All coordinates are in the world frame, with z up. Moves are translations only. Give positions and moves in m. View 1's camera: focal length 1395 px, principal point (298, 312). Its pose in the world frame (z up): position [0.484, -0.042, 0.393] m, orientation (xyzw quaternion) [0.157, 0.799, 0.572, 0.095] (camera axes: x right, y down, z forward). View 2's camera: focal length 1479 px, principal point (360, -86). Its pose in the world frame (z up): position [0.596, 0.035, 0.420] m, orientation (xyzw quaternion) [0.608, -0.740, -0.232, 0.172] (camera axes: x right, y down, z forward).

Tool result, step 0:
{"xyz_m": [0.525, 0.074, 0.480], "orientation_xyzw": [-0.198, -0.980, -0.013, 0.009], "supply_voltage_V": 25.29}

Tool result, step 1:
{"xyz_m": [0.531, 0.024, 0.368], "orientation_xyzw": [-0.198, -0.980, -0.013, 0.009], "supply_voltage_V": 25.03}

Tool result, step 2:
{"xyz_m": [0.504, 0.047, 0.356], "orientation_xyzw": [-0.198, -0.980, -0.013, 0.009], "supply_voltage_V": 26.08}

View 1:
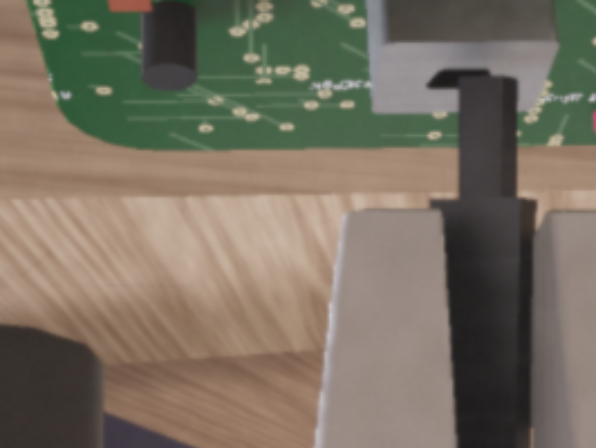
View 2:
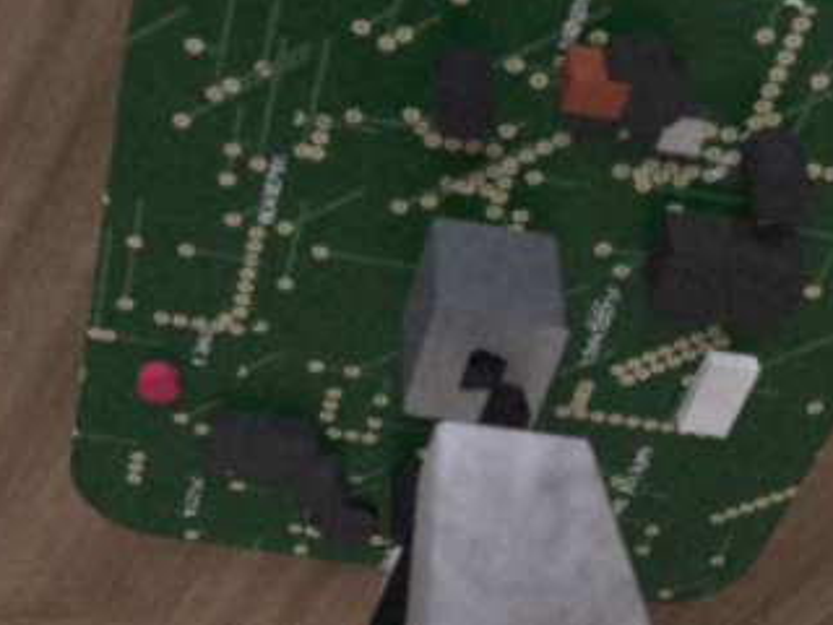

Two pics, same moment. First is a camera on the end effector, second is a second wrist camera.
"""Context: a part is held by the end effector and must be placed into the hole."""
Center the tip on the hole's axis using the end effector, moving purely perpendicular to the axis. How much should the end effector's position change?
[0.002, 0.002, 0.000]
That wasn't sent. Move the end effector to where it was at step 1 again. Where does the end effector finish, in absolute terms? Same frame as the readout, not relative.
[0.531, 0.024, 0.368]
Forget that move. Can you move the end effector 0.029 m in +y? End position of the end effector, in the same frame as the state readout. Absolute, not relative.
[0.504, 0.076, 0.356]
